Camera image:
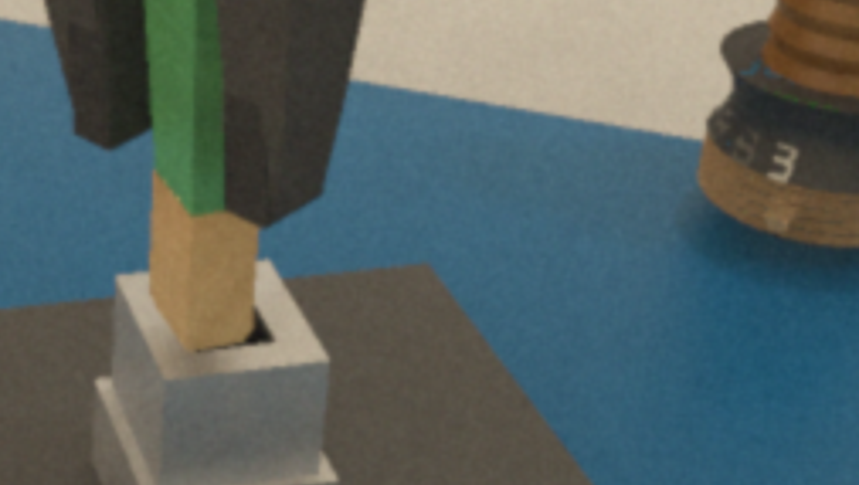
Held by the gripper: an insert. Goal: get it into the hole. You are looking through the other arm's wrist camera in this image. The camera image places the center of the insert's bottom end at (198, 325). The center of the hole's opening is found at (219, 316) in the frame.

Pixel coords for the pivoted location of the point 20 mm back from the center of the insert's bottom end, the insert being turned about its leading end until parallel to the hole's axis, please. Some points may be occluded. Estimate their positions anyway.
(206, 189)
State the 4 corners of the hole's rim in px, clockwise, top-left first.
(169, 293), (240, 285), (271, 340), (197, 349)
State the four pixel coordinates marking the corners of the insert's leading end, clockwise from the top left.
(156, 308), (209, 299), (242, 342), (187, 351)
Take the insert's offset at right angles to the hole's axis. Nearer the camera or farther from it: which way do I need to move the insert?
Farther from it.
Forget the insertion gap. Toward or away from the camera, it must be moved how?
Away from the camera
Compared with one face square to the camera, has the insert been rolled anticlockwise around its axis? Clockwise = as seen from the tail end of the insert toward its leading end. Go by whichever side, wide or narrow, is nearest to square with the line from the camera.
Yes
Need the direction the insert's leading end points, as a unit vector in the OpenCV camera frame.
[-0.06, 0.90, 0.44]
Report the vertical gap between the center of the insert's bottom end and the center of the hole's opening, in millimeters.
3
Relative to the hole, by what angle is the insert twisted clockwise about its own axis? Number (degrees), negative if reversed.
-6
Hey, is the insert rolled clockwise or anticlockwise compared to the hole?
Anticlockwise
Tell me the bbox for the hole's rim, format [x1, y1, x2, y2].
[169, 285, 271, 349]
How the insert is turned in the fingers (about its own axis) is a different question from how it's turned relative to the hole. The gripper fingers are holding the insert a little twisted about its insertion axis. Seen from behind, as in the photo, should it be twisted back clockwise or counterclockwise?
Counterclockwise
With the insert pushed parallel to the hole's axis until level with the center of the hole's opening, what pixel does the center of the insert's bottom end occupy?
(197, 343)
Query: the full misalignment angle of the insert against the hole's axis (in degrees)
0
